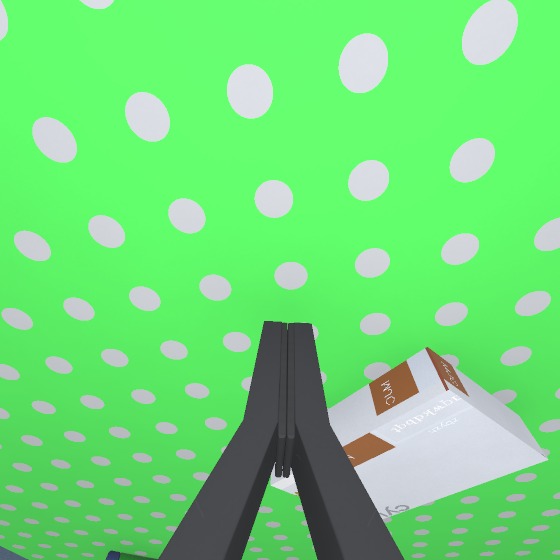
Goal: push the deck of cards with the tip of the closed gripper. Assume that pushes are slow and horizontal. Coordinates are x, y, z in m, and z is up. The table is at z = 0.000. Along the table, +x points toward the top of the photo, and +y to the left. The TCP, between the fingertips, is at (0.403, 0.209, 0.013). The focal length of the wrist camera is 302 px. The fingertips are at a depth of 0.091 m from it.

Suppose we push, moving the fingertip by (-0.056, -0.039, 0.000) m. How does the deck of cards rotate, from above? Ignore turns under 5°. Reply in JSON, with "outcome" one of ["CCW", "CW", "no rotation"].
{"outcome": "no rotation"}

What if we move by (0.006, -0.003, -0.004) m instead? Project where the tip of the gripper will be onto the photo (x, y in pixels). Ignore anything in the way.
(295, 320)

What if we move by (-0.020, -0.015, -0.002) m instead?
(329, 382)

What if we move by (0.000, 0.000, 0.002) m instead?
(286, 348)

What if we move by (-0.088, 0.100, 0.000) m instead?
(71, 472)
